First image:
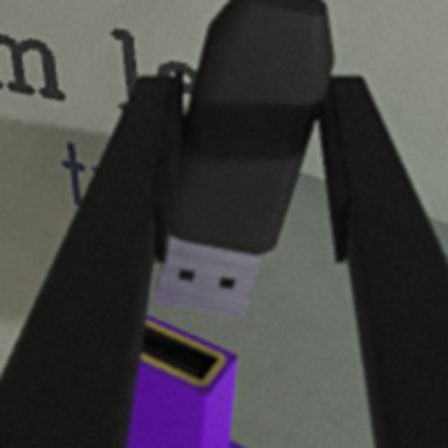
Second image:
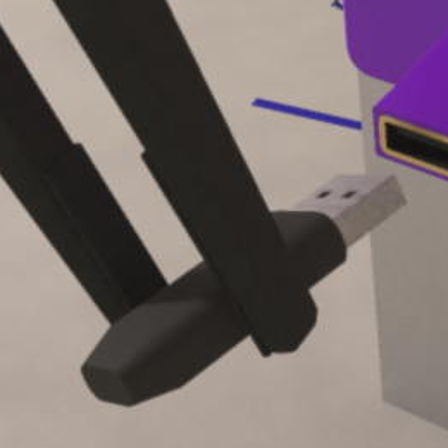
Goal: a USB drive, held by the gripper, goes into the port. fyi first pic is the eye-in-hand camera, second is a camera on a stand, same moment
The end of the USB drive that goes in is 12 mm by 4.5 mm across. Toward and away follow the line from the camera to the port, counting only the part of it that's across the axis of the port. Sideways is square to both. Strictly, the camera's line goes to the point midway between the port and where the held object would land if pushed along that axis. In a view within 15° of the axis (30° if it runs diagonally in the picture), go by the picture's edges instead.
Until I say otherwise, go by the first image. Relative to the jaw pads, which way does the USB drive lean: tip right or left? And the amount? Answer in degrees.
Left, 13°
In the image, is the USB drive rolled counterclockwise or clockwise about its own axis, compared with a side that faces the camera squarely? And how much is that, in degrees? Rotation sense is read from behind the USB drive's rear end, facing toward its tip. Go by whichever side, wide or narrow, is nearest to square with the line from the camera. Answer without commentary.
Counterclockwise, 8°
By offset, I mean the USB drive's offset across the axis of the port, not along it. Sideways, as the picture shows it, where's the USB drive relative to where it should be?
Too far right
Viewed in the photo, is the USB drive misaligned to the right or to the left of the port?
Right
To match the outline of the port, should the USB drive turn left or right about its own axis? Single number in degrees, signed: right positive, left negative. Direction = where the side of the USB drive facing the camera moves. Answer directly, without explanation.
-28
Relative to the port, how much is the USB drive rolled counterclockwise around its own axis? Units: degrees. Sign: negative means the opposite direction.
28
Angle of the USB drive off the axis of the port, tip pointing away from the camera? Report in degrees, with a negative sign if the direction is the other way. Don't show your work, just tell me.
5
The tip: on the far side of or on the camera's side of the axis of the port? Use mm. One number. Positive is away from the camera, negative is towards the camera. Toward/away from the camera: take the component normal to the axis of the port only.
0.1
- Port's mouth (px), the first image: [171, 351]
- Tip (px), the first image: [198, 299]
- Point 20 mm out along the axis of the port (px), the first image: [179, 225]
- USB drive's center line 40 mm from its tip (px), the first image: [271, 42]
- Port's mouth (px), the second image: [424, 148]
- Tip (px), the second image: [372, 187]
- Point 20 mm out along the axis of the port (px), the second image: [341, 235]
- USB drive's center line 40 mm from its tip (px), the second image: [144, 357]
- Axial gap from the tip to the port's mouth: 8.7 mm
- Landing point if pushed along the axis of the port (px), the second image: [407, 151]
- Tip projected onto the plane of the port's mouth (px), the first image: [194, 352]
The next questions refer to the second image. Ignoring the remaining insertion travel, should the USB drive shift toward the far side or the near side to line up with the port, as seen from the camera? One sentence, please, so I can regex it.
It should shift toward the near side.
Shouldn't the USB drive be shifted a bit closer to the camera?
Yes
